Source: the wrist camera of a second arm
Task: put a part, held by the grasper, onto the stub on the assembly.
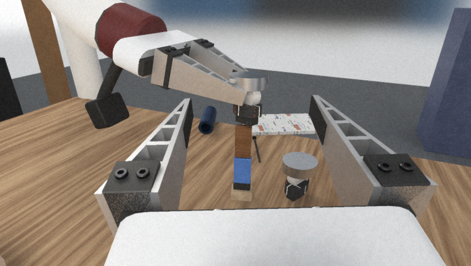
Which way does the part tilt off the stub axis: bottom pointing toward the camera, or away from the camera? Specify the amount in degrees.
toward, 4 degrees
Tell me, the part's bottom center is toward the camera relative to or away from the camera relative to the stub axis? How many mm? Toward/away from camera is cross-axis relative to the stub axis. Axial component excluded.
Can't tell exactly from this view: probably between 8.0 mm toward and 3.0 mm away. I'd look again from closer, or from another side.
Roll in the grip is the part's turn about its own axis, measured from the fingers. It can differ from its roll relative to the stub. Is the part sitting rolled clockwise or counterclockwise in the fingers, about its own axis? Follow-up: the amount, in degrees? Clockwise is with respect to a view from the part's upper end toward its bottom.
clockwise, 21 degrees
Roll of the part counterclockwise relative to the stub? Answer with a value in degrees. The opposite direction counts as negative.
-39
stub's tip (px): x=243, y=125
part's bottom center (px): x=246, y=122
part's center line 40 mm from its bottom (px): x=248, y=82
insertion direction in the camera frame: [-0.01, 0.90, 0.43]
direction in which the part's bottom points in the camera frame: [-0.02, 0.93, 0.37]
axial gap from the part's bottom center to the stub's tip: 3.1 mm
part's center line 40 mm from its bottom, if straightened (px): x=247, y=83
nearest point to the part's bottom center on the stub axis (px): x=243, y=122
